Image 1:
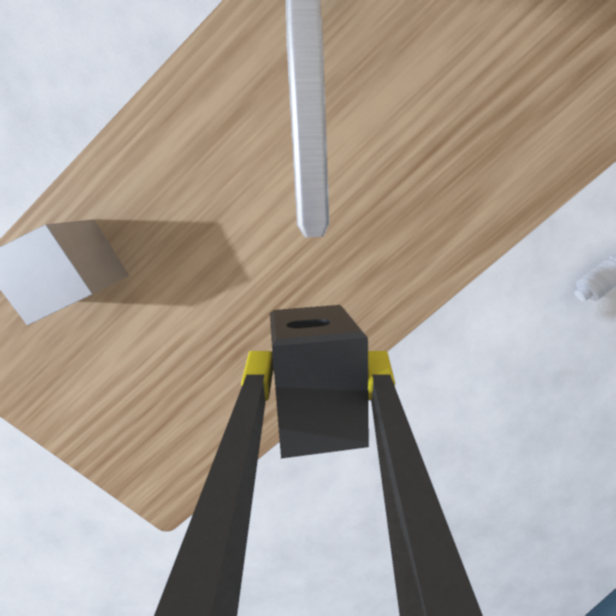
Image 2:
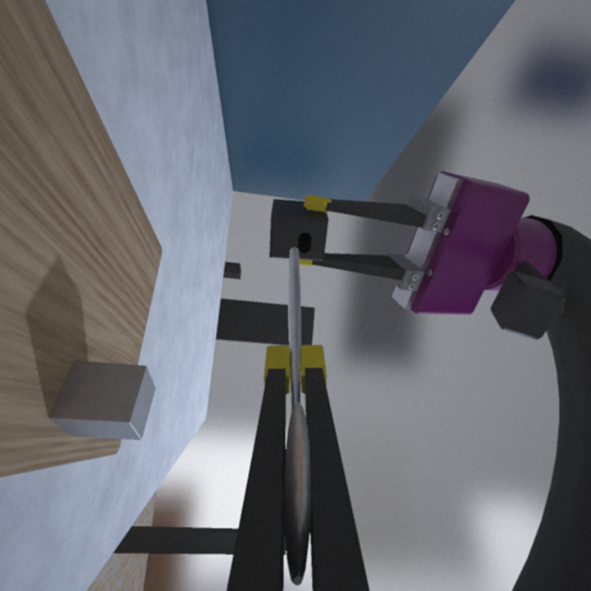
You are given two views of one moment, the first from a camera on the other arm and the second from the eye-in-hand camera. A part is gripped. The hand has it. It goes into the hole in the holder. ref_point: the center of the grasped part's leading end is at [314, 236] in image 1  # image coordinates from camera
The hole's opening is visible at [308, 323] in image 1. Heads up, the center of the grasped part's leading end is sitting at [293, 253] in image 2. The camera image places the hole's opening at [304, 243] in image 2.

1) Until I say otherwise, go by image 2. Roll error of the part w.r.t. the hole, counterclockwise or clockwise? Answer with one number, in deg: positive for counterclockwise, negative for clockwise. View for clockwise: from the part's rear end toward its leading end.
-1
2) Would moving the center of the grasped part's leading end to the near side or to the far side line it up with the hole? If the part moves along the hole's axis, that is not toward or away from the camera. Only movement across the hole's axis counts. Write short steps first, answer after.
Image 2: leading end at [293, 253], hole at [304, 243]
Image 1: leading end at [314, 236], hole at [308, 323]
Let g be the gap along the axis, d the offset away from image 2's camera, and s the offset to the right in image 2
s ≈ -6.9 mm
In image 2 it looks 5.4 mm out along the axis: 0.37 g + 0.93 d + 0.04 s = 5.4
In image 1 it looks 28.8 mm out along the axis: 0.95 g - 0.07 d - 0.29 s = 28.8
Solving: g = 27.8 mm, d = -5.0 mm
Answer: far side
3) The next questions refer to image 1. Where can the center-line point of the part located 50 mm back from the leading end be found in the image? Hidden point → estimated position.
[306, 67]
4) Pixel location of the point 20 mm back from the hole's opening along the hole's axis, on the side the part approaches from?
[305, 263]
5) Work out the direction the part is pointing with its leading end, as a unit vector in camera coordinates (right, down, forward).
[0.04, 0.97, 0.26]
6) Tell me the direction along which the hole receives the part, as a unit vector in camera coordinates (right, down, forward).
[0.04, 0.97, 0.26]
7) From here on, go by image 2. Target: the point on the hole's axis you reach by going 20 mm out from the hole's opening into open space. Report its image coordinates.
[305, 255]
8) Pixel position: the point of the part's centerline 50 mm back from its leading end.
[294, 297]
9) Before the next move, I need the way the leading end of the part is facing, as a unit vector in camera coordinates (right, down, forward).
[-0.03, -0.50, 0.87]
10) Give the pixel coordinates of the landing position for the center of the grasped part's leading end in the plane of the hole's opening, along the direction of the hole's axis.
[293, 236]
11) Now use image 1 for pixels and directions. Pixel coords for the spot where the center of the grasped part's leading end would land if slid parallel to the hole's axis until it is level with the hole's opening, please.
[317, 316]
